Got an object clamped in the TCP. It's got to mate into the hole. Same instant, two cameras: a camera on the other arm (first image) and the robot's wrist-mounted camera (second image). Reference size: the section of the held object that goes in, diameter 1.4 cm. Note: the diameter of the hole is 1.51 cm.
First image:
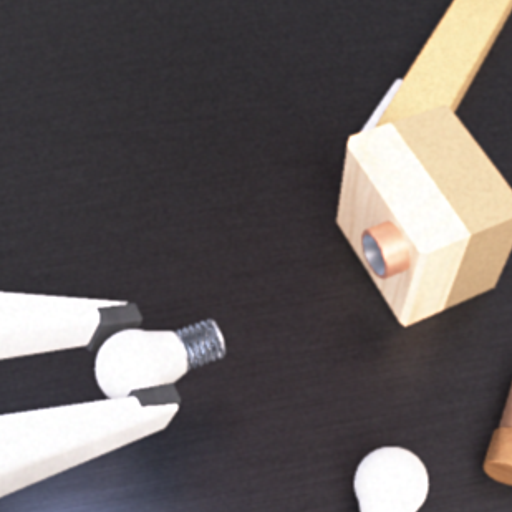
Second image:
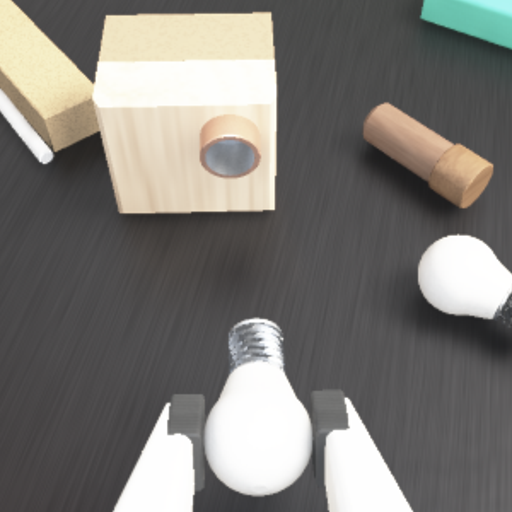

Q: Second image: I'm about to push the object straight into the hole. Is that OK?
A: Not yet. Swing the object's rear end 6° further from the camera, pivoting on its leading end. Shift the object 6 mm to the left. Then guide it straight in.
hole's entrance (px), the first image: (373, 254)
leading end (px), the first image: (217, 337)
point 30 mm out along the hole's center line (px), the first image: (297, 286)
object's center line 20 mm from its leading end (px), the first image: (161, 358)
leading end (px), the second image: (255, 334)
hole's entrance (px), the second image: (230, 158)
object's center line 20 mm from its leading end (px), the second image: (257, 401)
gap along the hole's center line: 63 mm
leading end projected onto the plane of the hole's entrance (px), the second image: (250, 158)
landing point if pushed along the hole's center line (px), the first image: (382, 268)
